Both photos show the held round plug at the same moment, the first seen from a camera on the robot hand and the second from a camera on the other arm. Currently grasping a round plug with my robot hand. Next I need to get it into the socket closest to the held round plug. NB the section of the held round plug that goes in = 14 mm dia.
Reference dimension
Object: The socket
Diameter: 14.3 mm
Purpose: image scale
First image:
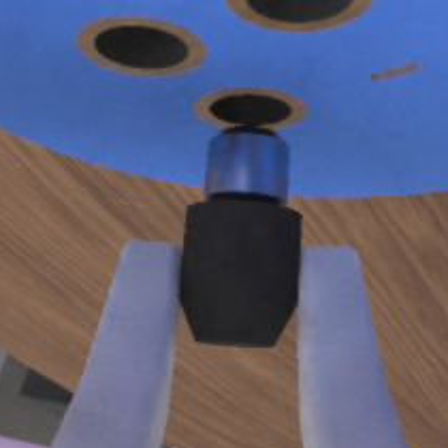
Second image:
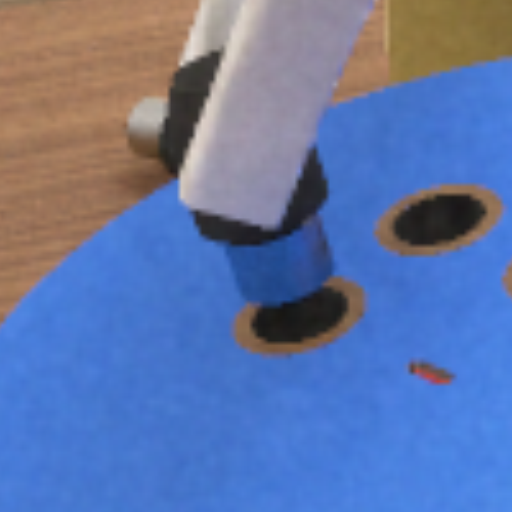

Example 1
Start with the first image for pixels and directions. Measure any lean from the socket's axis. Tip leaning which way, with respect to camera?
Toward the camera.
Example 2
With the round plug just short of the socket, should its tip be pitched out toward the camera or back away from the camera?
Back away from the camera
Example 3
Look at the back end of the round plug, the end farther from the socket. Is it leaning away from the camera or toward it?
Away
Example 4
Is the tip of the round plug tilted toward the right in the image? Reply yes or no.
yes
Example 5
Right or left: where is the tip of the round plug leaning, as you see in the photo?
right
